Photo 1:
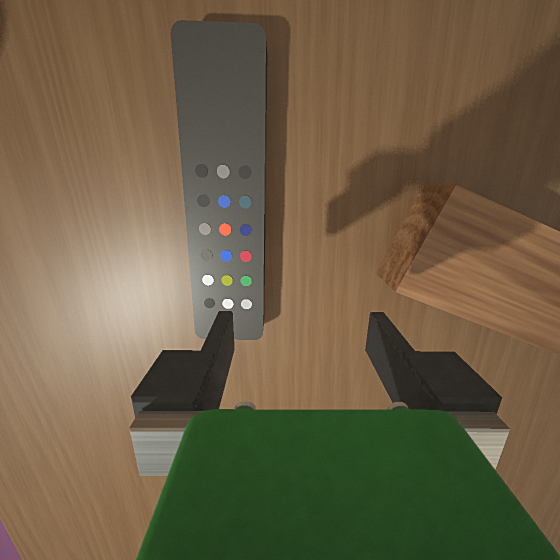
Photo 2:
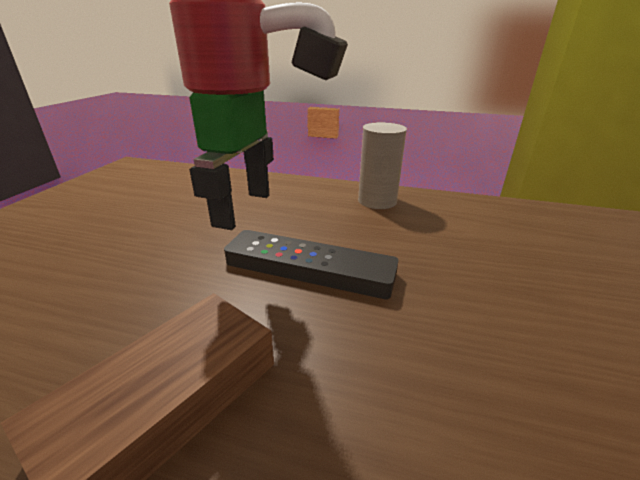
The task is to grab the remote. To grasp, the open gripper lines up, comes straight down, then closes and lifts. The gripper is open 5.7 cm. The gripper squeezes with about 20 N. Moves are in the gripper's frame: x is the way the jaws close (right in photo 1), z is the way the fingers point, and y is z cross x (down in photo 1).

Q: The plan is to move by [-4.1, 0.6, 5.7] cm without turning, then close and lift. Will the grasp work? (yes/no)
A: no

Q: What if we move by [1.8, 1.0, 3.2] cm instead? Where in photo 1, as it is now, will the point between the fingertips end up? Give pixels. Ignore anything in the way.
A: [328, 317]

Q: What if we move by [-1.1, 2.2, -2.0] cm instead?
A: [273, 404]

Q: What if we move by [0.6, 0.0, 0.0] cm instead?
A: [315, 329]

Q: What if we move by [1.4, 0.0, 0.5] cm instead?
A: [331, 325]

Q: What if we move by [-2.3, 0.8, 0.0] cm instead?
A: [246, 346]
